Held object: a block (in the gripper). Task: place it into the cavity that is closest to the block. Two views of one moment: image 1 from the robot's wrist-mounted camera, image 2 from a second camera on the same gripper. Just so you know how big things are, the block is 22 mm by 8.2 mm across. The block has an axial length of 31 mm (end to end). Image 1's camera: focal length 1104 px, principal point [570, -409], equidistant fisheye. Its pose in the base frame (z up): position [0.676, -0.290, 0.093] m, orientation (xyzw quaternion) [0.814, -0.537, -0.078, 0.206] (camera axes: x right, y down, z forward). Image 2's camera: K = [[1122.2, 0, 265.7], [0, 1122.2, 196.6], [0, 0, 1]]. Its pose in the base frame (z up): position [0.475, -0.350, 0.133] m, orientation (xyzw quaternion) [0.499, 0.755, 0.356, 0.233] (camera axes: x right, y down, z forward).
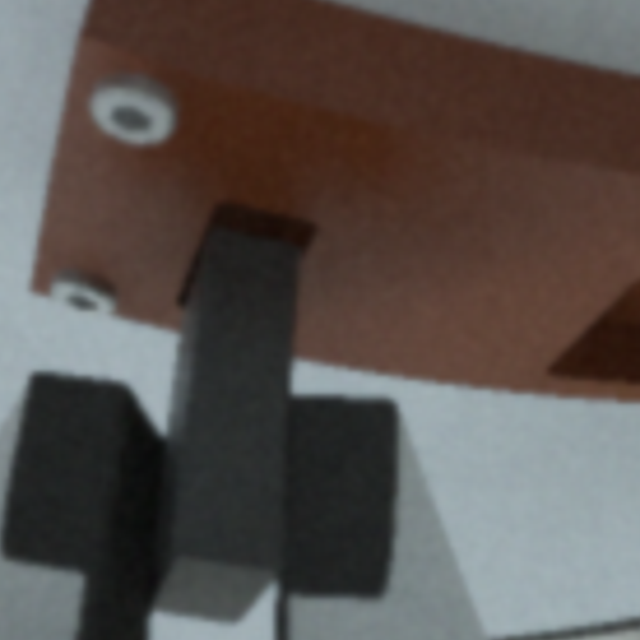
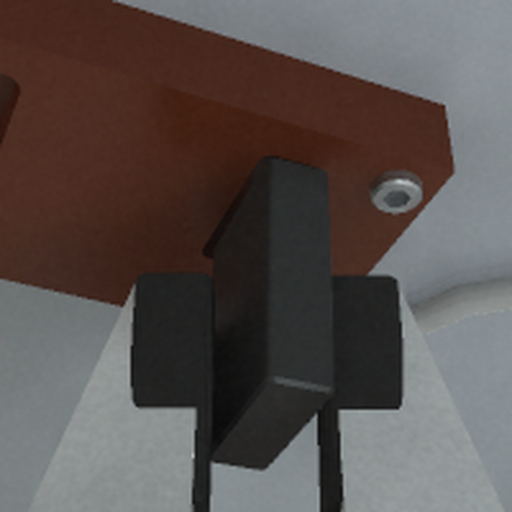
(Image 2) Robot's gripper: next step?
Roll the block 3° clockwise, as seen from its rear end. Move the block 1 mm left and 2 mm farther from the camera. Then push it straight in.

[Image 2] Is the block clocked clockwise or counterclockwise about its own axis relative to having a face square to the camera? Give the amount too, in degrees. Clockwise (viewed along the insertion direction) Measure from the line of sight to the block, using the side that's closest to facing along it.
clockwise, 20°

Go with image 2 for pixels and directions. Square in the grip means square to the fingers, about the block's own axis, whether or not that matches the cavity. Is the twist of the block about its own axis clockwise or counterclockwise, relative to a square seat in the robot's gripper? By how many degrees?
clockwise, 20°

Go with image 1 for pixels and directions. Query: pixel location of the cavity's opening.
[241, 269]

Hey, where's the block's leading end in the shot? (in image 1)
[236, 291]

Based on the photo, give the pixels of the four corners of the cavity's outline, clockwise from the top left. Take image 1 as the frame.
[217, 197], [323, 223], [263, 328], [172, 307]

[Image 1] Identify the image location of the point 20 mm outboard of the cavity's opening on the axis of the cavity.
[222, 462]

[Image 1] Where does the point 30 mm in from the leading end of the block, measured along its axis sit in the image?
[209, 585]

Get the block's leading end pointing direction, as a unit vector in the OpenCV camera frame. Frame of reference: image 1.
[-0.10, -0.39, 0.91]

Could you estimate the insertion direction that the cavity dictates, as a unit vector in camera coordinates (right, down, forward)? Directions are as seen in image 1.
[-0.09, -0.42, 0.90]

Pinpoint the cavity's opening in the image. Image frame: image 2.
[262, 215]

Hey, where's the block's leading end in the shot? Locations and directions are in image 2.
[268, 211]

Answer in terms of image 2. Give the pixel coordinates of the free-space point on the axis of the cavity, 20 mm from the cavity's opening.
[262, 344]

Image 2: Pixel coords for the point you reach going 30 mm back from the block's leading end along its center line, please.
[266, 422]

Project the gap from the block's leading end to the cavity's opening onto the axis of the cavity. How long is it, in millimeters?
1 mm

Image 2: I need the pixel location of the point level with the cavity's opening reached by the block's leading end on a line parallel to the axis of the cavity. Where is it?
[268, 204]

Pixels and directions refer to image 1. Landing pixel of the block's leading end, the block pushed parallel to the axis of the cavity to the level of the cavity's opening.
[237, 280]
